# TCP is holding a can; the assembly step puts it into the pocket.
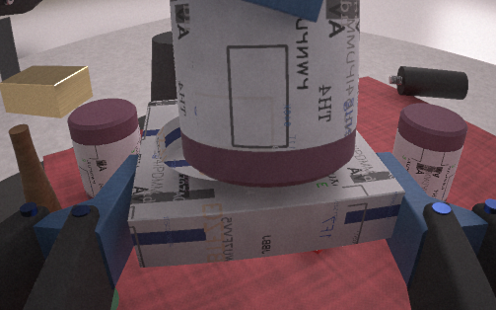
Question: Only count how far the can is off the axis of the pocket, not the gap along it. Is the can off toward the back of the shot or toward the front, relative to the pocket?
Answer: Toward the front
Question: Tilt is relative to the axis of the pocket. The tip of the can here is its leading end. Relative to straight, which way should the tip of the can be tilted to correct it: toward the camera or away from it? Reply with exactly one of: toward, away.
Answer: away
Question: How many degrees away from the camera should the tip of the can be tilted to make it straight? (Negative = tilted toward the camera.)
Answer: 9°
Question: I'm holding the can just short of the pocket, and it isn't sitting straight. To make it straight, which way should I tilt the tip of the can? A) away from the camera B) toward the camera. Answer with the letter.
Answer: A
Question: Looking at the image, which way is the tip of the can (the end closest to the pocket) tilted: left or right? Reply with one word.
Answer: right
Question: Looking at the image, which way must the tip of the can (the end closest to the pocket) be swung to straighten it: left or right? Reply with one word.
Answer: left
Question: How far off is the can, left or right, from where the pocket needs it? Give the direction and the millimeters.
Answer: 10.7 mm right
